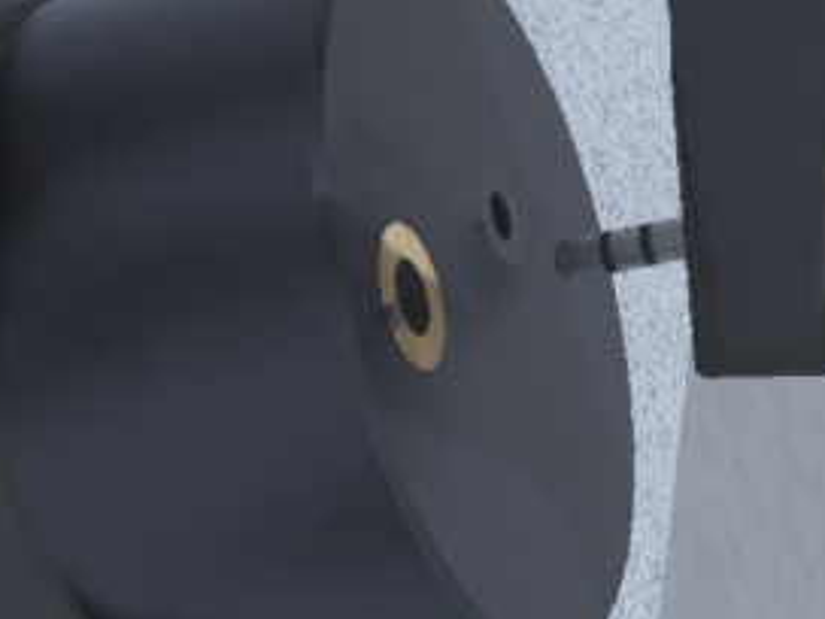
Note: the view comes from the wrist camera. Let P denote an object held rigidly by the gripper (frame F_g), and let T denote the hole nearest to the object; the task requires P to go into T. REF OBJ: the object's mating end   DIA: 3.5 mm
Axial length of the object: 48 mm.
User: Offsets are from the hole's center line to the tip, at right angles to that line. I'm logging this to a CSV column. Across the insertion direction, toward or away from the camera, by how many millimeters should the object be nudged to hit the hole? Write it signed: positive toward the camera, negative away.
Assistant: 4.4
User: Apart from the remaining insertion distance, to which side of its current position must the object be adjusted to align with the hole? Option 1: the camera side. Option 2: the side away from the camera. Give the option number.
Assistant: 1
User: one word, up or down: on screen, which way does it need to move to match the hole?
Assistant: up
